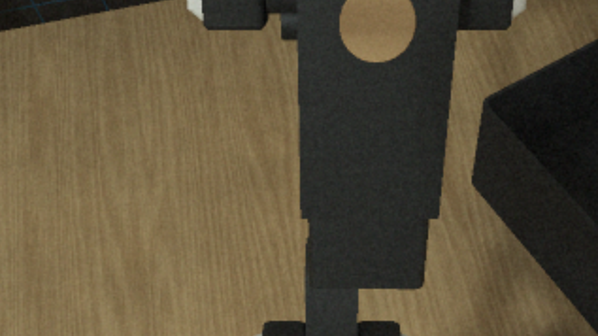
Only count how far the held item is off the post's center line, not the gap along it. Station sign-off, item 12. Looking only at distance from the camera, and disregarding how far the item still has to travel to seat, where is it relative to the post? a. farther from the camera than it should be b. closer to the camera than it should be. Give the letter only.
b

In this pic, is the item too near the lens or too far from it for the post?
Too near

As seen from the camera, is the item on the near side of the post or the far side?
near

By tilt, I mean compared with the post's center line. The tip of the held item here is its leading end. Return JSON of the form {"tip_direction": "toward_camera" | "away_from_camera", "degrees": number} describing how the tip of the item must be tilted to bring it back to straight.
{"tip_direction": "away_from_camera", "degrees": 3}

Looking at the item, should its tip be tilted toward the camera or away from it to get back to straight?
away

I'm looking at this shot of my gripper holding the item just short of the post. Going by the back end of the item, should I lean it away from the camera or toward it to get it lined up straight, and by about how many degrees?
Toward the camera, 3°

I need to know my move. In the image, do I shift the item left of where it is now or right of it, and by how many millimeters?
Left of it, 4.6 mm

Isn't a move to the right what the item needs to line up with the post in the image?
No
